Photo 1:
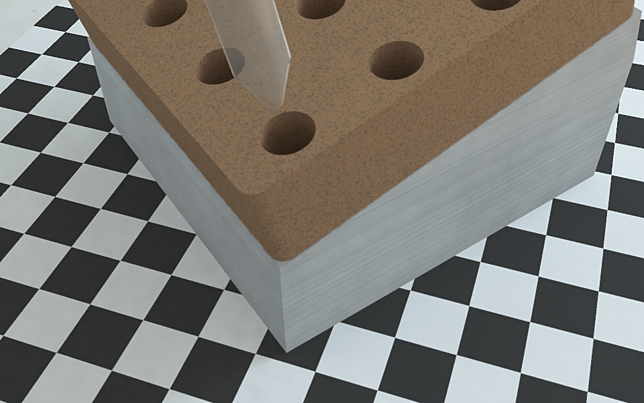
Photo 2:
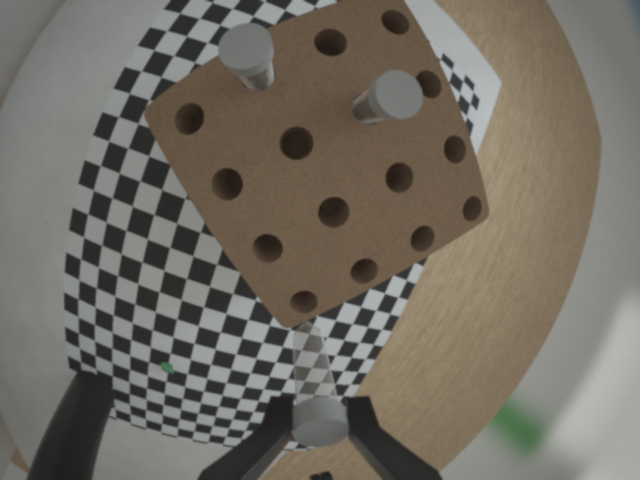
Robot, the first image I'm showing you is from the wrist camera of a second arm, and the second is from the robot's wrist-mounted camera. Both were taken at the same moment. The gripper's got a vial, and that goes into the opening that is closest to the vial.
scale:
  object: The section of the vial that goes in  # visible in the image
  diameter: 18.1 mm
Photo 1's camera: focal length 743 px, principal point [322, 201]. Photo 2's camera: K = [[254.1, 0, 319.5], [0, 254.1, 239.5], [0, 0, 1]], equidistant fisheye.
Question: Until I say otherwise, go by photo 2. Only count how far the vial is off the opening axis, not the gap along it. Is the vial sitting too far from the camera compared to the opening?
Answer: Yes

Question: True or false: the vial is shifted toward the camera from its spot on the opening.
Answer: False

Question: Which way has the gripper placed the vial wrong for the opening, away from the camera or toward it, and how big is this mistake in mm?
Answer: Away from the camera, 4.7 mm.

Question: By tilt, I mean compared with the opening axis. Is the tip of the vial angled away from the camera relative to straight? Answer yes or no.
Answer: yes

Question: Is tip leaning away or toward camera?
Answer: away

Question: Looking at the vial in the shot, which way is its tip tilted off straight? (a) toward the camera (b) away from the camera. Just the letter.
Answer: b
